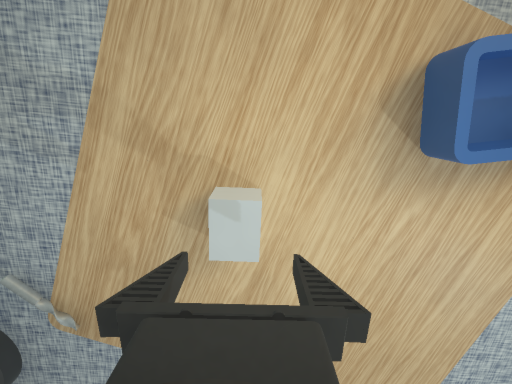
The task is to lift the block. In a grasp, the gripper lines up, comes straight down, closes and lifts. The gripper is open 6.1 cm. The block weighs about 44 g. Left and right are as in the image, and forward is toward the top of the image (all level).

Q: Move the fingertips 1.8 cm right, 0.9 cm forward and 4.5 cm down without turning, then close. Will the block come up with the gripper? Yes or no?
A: No

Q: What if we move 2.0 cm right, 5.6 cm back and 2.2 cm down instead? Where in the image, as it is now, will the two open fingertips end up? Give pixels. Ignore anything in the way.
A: [229, 312] and [312, 314]

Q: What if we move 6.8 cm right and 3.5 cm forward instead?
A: [308, 203] and [420, 206]
